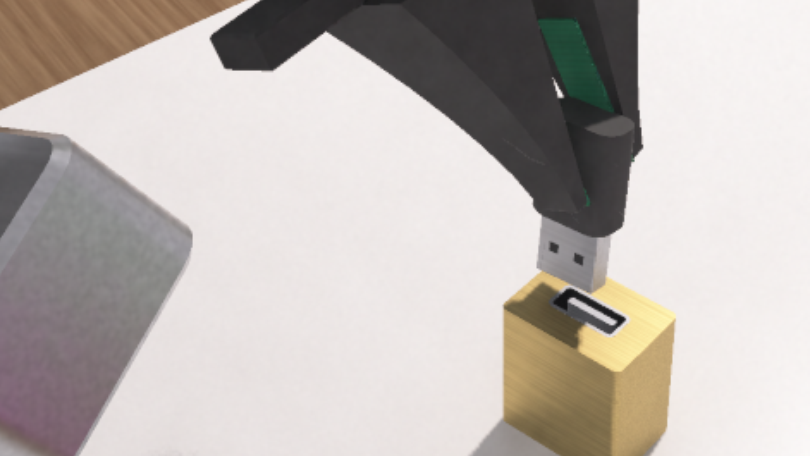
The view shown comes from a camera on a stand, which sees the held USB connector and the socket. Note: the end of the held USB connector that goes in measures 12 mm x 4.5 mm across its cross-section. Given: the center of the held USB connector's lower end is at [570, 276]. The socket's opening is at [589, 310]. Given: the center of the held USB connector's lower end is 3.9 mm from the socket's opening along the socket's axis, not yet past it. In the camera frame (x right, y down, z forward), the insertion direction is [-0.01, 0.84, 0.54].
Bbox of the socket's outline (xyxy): [551, 286, 627, 335]
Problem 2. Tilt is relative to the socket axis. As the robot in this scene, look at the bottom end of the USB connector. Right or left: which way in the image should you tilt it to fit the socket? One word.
right
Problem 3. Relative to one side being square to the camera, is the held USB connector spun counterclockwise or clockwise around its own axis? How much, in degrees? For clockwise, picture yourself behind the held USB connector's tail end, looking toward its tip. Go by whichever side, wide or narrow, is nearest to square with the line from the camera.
32.5° clockwise
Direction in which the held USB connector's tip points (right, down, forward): [-0.09, 0.92, 0.38]
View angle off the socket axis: 46.3°
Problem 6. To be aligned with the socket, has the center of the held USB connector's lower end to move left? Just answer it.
No
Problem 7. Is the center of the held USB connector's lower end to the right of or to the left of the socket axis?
Left
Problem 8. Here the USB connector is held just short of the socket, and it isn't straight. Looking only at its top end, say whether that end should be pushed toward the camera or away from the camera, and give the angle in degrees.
Toward the camera, 10.9°
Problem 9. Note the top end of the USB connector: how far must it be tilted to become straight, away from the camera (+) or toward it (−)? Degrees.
-10.9°
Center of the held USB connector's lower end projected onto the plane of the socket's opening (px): [570, 293]
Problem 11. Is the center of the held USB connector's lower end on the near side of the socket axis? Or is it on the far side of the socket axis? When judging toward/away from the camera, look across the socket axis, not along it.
Far side
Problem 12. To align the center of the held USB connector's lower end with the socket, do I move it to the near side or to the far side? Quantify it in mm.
4 mm to the near side
